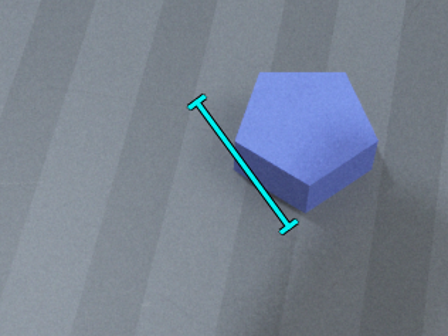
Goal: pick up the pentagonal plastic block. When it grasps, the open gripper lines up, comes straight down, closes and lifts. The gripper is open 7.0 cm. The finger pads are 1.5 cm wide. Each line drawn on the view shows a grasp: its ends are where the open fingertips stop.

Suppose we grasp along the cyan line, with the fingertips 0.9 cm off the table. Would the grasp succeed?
No
